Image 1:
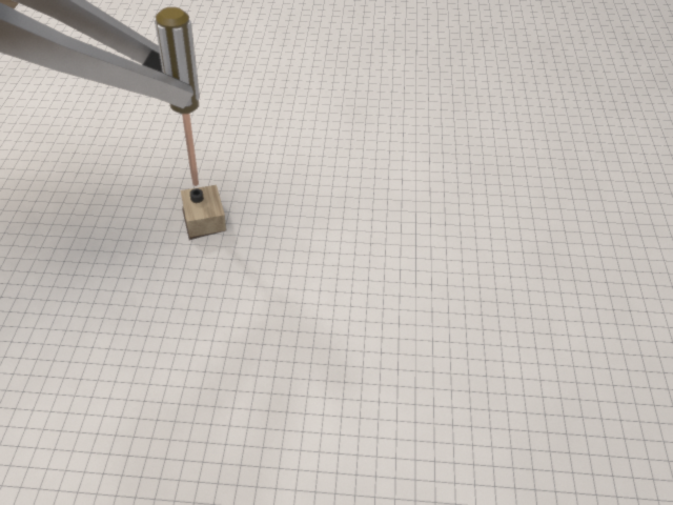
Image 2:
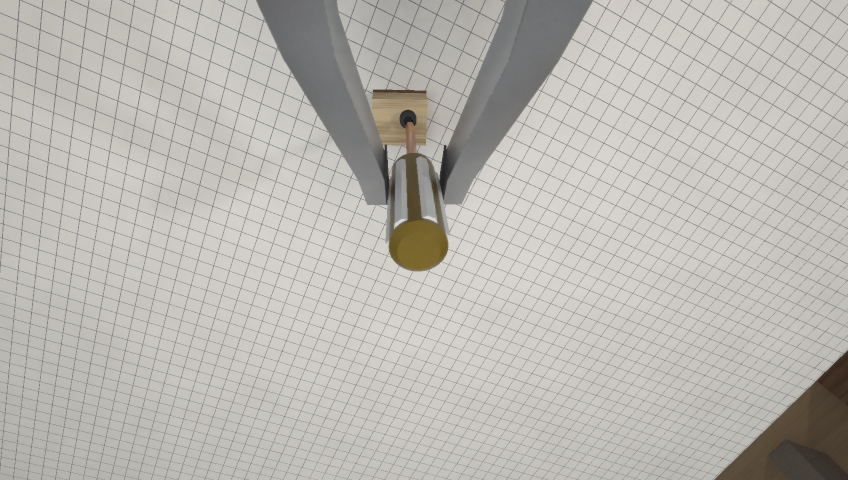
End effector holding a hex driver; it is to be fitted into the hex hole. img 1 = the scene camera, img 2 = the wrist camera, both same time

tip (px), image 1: [195, 184]
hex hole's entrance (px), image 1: [196, 192]
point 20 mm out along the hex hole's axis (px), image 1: [193, 175]
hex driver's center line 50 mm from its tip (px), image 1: [189, 137]
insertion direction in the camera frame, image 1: [-0.09, 0.62, 0.78]
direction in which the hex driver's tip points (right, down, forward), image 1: [-0.09, 0.62, 0.78]
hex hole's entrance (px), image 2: [408, 120]
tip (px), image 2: [409, 125]
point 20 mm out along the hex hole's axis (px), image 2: [408, 129]
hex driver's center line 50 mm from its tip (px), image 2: [411, 152]
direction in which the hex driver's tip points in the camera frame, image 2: [-0.05, -0.51, 0.86]
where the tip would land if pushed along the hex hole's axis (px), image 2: [409, 121]
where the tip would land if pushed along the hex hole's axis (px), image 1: [196, 191]
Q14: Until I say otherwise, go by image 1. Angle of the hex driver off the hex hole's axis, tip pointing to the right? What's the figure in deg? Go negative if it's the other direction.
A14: 0.0
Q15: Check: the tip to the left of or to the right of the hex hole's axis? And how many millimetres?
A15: right, 0.5 mm
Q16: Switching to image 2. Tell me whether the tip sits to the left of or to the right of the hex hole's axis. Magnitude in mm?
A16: right, 0.8 mm
